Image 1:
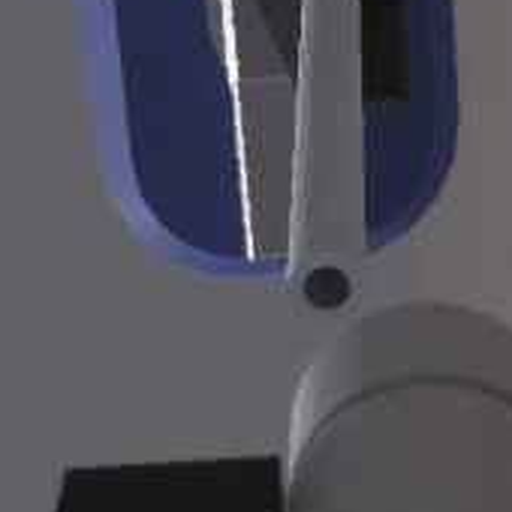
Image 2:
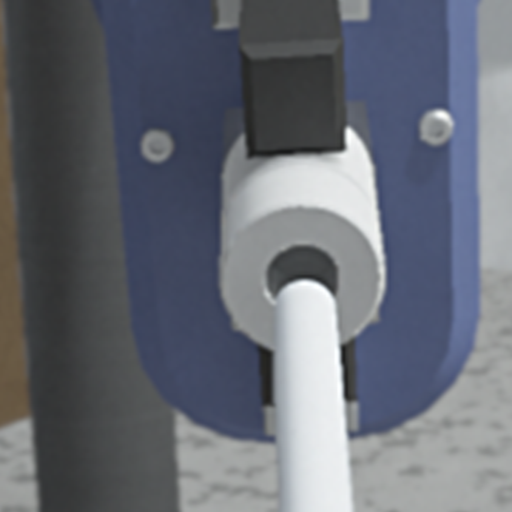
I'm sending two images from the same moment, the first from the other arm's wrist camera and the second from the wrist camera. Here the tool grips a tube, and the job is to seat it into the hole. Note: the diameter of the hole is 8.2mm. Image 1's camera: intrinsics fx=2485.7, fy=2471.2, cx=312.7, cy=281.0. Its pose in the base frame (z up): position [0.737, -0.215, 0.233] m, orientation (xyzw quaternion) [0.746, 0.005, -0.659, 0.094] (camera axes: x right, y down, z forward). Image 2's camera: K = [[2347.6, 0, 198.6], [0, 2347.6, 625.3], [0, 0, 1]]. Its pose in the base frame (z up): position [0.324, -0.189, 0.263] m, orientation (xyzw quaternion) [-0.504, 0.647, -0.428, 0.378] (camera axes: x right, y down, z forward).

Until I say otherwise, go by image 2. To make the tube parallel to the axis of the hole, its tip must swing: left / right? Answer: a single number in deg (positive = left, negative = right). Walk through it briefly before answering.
Tip at [303, 310]
30 mm back along its center line: [310, 440]
If it were straight, that would be at [310, 441]
The difference has a component of 0.7 px right
At about 11.26 px/mm, that's 0.7 / 11.26 = 0.1 mm
Its rear end leans asin(0.1 / 30) = 0° that way
Final answer: 0

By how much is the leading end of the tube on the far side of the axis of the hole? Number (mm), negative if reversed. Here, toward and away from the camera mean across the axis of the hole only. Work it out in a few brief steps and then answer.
Image 2: tip at [303, 310], hole at [302, 280]
Image 1: tip at [326, 288], hole at [426, 423]
Let g be the gap along the axis, d the offset away from image 2's camera, and s the offset to the right in image 2
s ≈ 0.0 mm
In image 2 it looks 3.0 mm out along the axis: 0.37 g + 0.93 d = 3.0
In image 1 it looks 10.9 mm out along the axis: 0.43 g - 0.9 s = 10.9
Solving: g = 25.3 mm, d = -6.9 mm
Final answer: -6.9
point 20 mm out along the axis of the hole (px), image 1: [419, 309]
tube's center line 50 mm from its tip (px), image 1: [329, 93]
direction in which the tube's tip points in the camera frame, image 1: [-0.01, 0.37, -0.93]
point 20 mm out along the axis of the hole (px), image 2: [305, 352]
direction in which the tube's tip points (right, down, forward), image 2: [0.02, -0.50, 0.87]
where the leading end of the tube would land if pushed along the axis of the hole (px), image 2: [299, 220]
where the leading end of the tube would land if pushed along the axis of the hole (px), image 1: [323, 429]
